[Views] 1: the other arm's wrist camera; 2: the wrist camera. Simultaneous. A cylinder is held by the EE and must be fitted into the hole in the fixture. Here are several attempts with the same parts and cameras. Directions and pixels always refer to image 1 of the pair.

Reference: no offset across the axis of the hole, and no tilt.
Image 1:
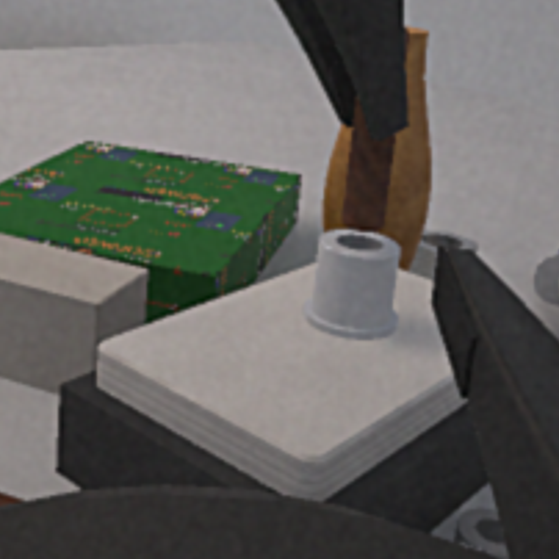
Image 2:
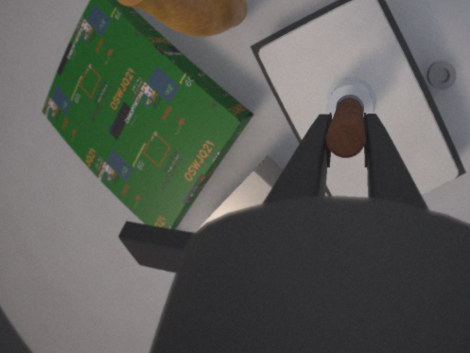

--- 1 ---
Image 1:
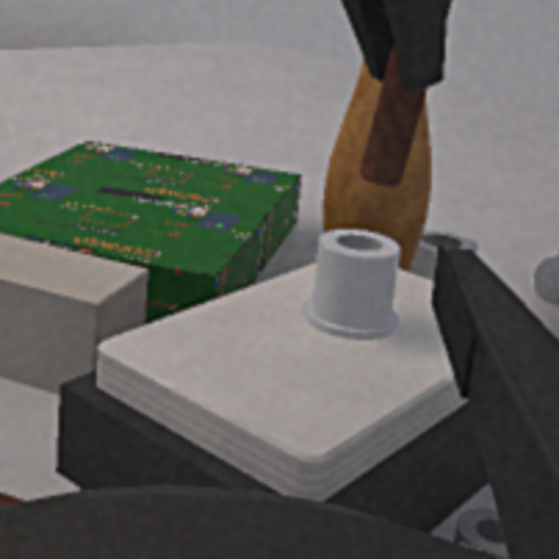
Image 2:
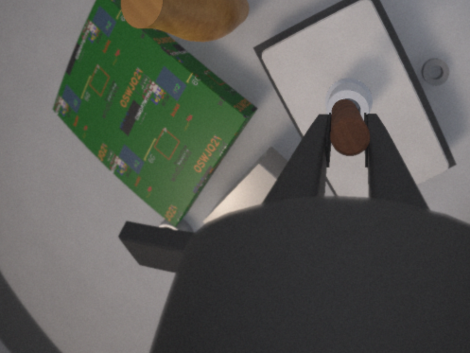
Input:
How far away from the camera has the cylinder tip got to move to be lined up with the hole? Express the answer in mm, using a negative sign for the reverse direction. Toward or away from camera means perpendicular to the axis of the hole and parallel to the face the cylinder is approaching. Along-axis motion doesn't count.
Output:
-2.8

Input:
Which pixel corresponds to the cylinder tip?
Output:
(379, 180)

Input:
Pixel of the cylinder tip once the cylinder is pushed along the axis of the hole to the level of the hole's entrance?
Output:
(371, 240)

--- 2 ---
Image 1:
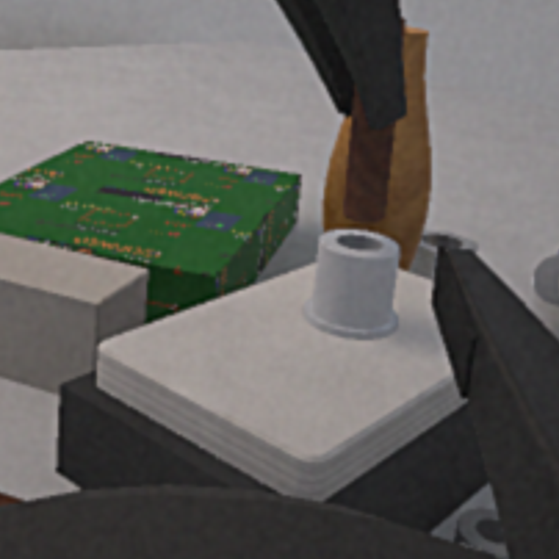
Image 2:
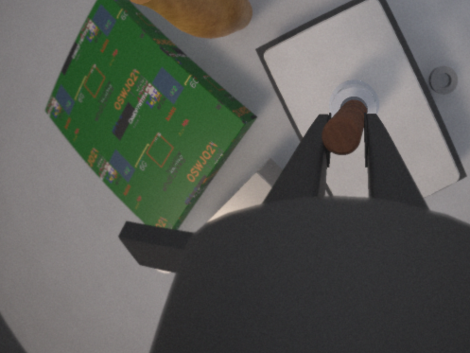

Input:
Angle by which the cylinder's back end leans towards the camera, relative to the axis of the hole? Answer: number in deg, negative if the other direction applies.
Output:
-3

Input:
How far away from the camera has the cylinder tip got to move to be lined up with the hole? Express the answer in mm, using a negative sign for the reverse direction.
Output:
0.2

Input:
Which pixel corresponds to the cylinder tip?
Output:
(363, 218)

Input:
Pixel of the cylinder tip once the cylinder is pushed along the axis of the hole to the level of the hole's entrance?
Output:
(360, 242)

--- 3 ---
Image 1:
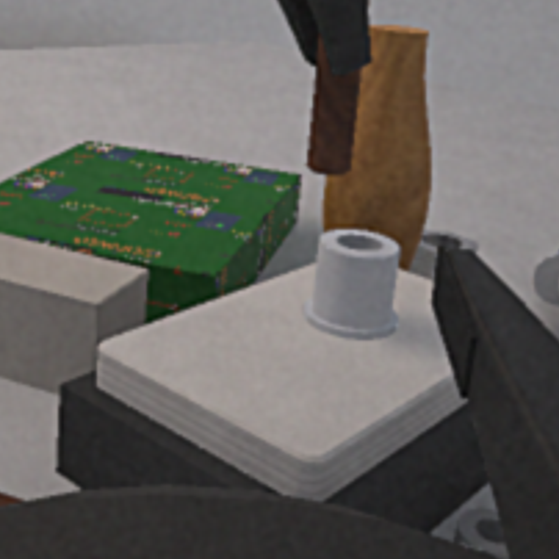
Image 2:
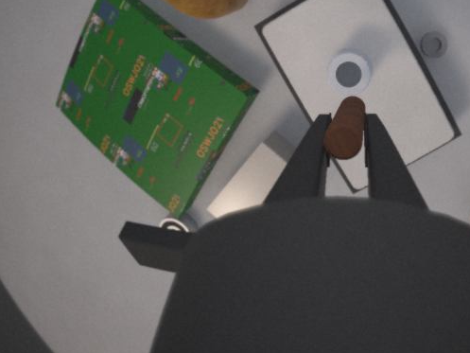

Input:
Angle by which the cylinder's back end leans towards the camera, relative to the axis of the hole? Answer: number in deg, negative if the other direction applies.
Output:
-2

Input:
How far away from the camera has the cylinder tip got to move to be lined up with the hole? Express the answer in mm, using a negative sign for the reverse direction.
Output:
7.6

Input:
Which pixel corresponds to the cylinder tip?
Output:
(328, 171)

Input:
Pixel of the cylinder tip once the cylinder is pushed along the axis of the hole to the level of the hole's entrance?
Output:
(319, 247)

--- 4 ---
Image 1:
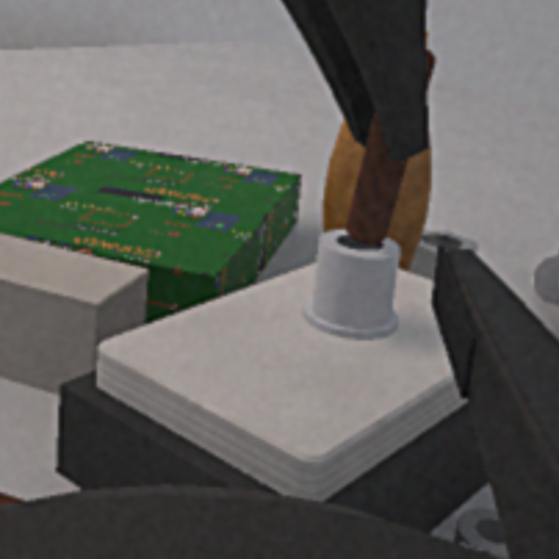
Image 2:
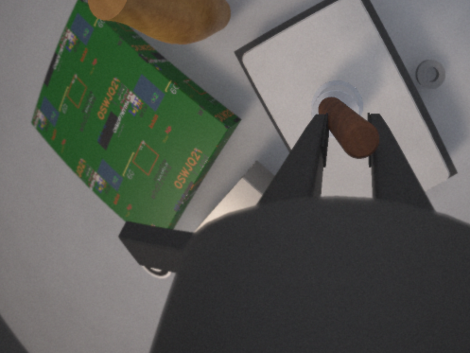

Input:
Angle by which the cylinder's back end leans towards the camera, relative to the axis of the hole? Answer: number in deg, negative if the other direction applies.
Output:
11

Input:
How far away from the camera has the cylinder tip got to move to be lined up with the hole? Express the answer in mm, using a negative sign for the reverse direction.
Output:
-2.9

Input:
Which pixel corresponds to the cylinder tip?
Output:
(364, 235)

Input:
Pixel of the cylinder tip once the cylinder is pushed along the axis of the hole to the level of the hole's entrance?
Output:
(364, 239)

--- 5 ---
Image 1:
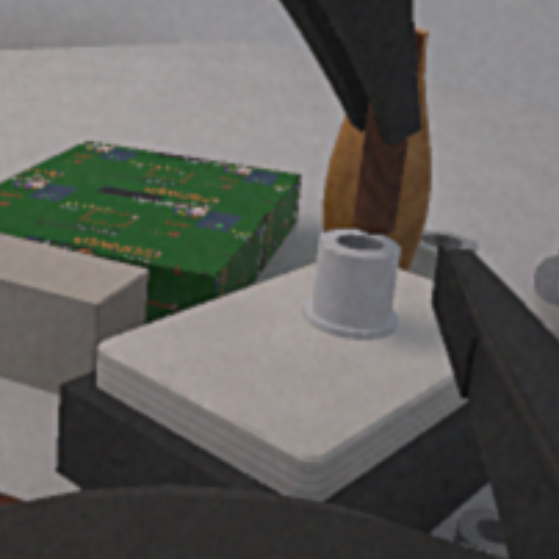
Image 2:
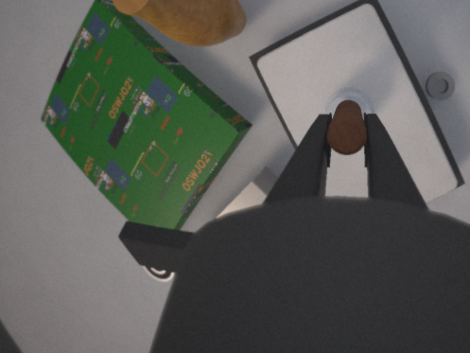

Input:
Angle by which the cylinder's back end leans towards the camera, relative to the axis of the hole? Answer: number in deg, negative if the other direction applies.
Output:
1

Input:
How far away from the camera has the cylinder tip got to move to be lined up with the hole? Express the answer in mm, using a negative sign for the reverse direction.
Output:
-1.5

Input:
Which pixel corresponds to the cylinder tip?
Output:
(373, 229)

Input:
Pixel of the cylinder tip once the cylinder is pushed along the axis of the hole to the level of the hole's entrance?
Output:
(371, 242)
